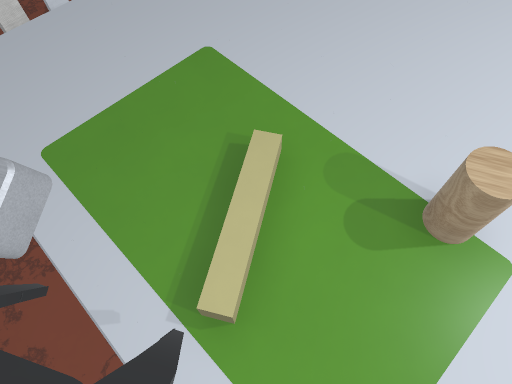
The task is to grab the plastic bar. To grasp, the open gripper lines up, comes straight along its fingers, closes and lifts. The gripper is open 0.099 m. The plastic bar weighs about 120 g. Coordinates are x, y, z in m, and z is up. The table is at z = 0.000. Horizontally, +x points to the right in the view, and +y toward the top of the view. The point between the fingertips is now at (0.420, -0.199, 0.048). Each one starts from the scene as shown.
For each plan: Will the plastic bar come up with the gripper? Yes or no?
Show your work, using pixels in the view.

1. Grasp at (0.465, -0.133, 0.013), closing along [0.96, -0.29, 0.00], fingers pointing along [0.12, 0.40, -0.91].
Open fingertips: (138, 227) and (243, 258)
Their height above the table: 0.013 m
Way in: a finger hits the plastic bar at (239, 263).
Answer: No

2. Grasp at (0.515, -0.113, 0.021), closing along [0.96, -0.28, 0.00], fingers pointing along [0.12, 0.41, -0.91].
Open fingertips: (193, 203) and (300, 231)
Their height above the table: 0.021 m
Way in: clear.
The fingers overlap it by 0.007 m from their tips.
Width at the pads: 0.028 m
Once gripped, the pads press on it head-on.
Weight: about 120 g
Center of mass: (245, 216)
The pads can hold that.
Answer: Yes

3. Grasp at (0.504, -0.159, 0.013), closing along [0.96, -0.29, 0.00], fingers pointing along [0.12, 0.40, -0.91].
Open fingertips: (178, 253) and (289, 287)
Their height above the table: 0.013 m
Way in: clear.
The fingers overlap it by 0.016 m from their tips.
Width at the pads: 0.029 m
Once gripped, the pads press on it head-on.
Weight: about 120 g
Center of mass: (245, 216)
The pads can hold that.
Answer: Yes

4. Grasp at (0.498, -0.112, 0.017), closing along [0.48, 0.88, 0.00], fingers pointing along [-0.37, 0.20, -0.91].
Open fingertips: (197, 265) and (253, 176)
Their height above the table: 0.017 m
Way in: a finger hits the plastic bar at (260, 174).
Answer: No

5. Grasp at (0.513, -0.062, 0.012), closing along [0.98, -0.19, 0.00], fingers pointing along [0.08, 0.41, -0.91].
Open fingertips: (195, 166) and (295, 182)
Their height above the table: 0.012 m
Way in: clear.
The fingers overlap it by 0.017 m from their tips.
Width at the pads: 0.028 m
Once gripped, the pads press on it head-on.
Weight: about 120 g
Center of mass: (245, 216)
The pads can hold that.
Answer: Yes

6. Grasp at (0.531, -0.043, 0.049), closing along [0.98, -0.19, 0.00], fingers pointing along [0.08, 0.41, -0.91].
Open fingertips: (210, 126) and (317, 142)
Their height above the table: 0.049 m
Way in: clear.
Between the pads: nothing. They close 0.024 m short of it.
Answer: No
